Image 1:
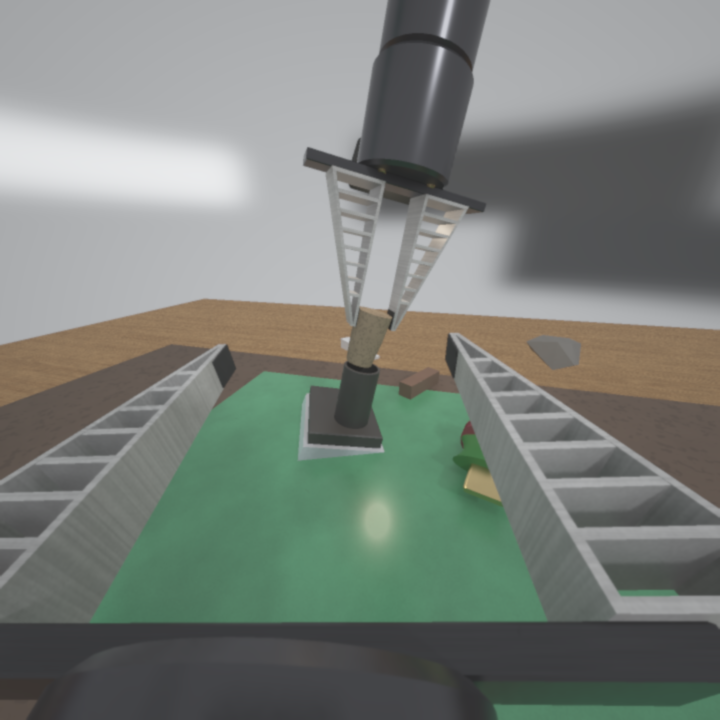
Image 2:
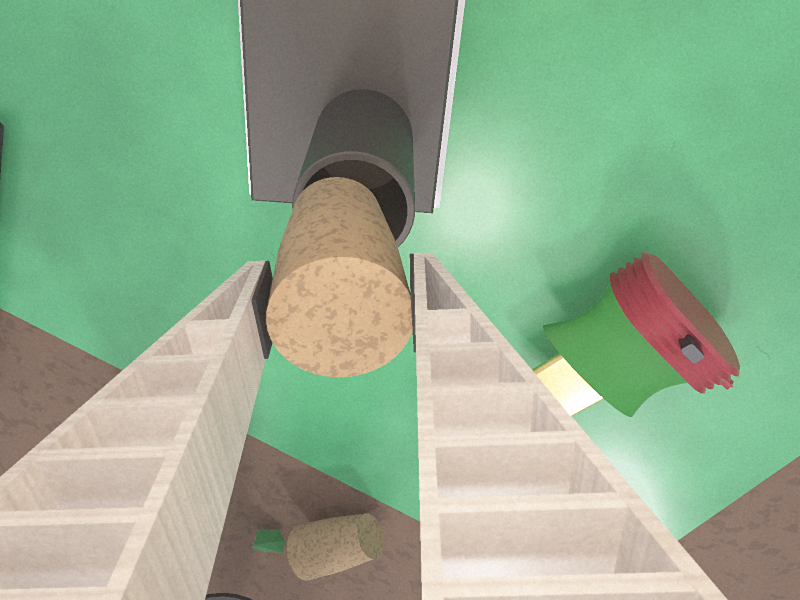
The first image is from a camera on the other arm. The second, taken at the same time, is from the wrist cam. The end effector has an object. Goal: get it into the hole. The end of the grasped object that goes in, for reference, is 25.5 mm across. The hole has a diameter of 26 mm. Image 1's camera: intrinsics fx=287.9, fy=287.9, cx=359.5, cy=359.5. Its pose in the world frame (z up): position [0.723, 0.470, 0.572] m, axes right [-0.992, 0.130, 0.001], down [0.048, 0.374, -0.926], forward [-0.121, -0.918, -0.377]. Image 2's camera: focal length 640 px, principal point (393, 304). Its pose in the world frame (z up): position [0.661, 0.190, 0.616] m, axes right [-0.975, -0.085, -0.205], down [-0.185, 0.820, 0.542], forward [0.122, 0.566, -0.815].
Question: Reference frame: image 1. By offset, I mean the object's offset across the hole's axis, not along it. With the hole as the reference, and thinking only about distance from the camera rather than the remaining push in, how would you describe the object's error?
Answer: Closer to the camera than the target

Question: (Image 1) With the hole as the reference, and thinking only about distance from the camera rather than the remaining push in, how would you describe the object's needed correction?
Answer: Further from the camera

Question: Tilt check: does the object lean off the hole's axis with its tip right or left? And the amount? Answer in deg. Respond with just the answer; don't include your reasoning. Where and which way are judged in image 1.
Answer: 6 degrees left

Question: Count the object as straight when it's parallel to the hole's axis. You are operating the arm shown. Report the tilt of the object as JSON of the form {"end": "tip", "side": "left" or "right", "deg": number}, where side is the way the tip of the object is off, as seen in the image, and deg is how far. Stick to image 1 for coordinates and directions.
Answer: {"end": "tip", "side": "left", "deg": 6}

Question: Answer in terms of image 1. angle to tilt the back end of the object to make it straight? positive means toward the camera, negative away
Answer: +2°

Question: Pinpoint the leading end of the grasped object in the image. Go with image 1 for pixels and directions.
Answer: (358, 361)

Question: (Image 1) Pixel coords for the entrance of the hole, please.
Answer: (362, 366)

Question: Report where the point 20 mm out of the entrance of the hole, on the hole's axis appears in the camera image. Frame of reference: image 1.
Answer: (367, 343)

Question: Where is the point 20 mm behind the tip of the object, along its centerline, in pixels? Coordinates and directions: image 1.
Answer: (366, 338)

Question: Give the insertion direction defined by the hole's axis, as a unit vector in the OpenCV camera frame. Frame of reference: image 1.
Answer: [-0.19, 0.92, 0.34]

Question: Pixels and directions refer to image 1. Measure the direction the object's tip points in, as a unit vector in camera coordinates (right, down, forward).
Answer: [-0.29, 0.90, 0.32]

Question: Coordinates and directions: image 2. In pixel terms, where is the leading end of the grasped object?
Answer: (337, 218)

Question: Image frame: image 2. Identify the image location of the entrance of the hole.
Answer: (353, 211)

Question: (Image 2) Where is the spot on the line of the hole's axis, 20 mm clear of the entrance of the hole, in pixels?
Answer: (347, 252)

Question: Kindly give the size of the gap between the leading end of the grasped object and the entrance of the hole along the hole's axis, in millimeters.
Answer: 3.8

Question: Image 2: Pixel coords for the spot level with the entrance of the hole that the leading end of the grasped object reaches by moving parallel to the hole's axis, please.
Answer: (338, 211)

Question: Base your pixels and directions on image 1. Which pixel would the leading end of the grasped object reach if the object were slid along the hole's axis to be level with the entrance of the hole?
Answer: (357, 366)

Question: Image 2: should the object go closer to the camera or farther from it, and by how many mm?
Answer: closer to the camera, 0.7 mm
